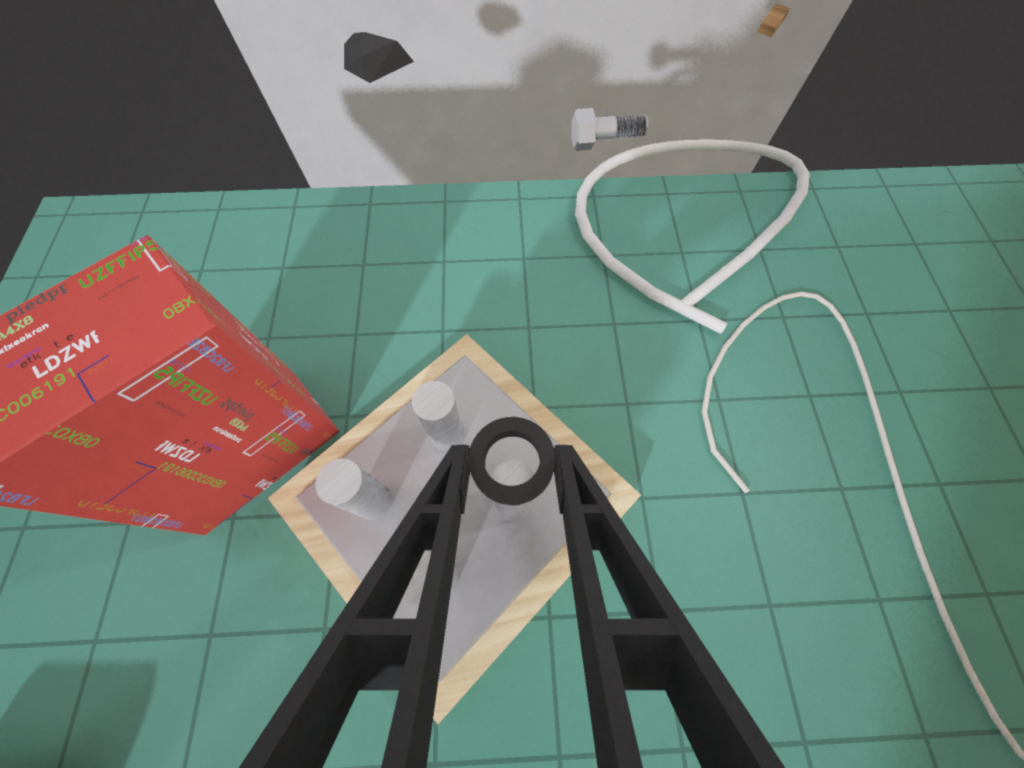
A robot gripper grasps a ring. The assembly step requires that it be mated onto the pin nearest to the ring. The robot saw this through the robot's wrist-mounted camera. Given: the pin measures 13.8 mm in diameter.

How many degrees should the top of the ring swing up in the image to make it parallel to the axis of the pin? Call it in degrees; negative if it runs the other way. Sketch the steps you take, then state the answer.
Leading end at (512, 462)
10 mm back along its center line: (511, 452)
If it were straight, that would be at (512, 454)
The difference has a component of 1.1 px up in the image
At about 3.53 px/mm, that's 1.1 / 3.53 = 0.3 mm
Its top leans asin(0.3 / 10) = 2° that way, so its leading end points down in the image
Answer: -2
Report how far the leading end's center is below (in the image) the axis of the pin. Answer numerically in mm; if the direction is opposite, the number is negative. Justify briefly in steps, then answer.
Leading end at (512, 462), pin at (513, 482)
Gap along the axis ≈ 4.5 mm
Pushed straight on, it lands at (512, 466)
Its miss has a component of 16.3 px up in the image
Scale that way ≈ 3.28 px/mm
Offset = 16.3 / 3.28 = 5.0 mm
Answer: -5.0
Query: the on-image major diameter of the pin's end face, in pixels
46 px
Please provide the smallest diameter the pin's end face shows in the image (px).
45 px
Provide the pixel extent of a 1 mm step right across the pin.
3.3
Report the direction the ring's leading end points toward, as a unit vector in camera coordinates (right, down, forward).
[0.04, 0.43, 0.90]
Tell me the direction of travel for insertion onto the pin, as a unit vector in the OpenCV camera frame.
[0.00, 0.40, 0.92]
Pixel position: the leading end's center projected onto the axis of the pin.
(513, 479)
